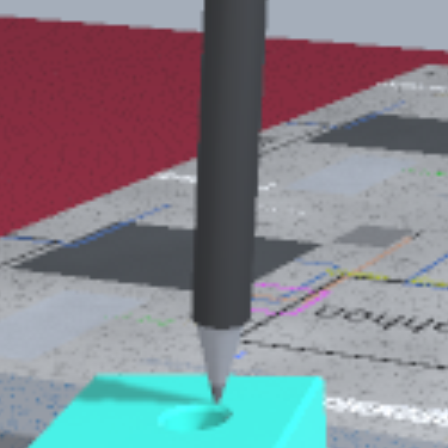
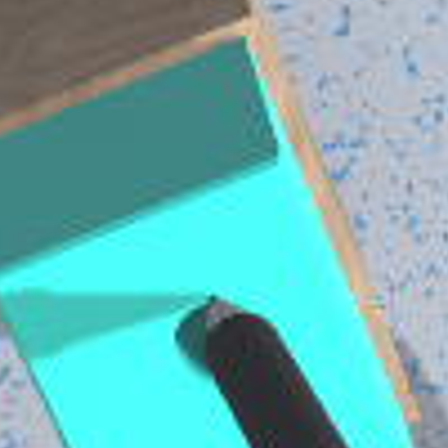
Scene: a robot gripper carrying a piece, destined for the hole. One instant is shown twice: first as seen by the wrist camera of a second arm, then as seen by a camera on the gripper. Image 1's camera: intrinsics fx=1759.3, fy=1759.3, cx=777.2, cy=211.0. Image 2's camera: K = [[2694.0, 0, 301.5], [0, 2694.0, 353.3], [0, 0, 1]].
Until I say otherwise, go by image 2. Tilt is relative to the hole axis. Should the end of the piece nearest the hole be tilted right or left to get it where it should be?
right
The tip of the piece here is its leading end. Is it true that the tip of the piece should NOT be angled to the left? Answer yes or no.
yes
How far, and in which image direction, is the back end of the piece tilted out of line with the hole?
8° to the right
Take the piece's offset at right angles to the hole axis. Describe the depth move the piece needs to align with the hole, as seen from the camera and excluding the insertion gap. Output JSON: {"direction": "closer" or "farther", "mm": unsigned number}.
{"direction": "farther", "mm": 5.0}
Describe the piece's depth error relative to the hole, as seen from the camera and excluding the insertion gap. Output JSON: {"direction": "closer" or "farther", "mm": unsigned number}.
{"direction": "closer", "mm": 5.0}
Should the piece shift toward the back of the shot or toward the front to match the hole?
Toward the back
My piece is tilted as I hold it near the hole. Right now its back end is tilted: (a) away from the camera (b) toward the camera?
a
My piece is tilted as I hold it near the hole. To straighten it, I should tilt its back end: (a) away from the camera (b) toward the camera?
b
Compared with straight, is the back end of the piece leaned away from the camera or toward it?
Away from the camera
